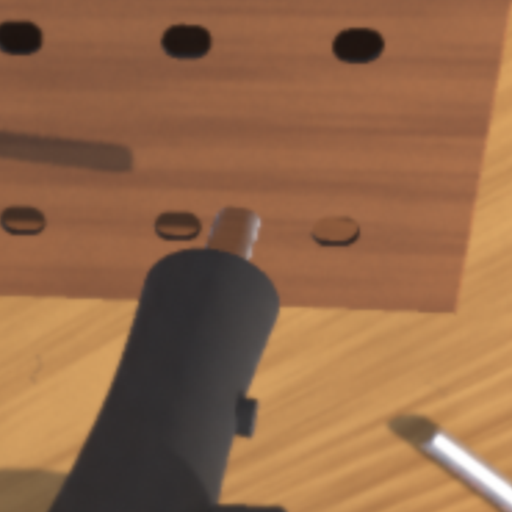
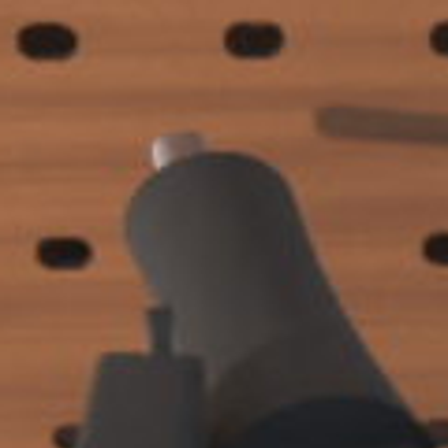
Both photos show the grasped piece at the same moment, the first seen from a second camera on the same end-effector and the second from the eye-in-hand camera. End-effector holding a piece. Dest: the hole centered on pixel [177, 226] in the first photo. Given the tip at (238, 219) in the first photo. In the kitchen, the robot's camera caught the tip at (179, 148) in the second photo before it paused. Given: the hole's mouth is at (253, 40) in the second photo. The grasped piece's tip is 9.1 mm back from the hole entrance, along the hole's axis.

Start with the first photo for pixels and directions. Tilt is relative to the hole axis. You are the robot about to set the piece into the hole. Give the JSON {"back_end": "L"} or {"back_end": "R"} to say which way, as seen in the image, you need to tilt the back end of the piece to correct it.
{"back_end": "R"}
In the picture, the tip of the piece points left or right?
right
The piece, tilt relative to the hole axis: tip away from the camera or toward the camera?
toward
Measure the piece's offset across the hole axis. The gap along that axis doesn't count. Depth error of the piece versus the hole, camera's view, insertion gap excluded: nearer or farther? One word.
nearer
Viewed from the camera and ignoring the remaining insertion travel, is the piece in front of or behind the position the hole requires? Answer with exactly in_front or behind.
in_front
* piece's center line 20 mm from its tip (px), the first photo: (198, 333)
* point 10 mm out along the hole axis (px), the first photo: (177, 268)
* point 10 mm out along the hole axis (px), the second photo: (253, 93)
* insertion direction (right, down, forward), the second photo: [-0.02, -0.46, 0.89]
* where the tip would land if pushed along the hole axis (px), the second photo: (184, 98)
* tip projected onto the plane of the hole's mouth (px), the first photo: (235, 183)
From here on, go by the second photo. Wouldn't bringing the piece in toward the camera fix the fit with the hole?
Yes
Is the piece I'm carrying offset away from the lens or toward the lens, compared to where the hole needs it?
It's offset away from the lens.
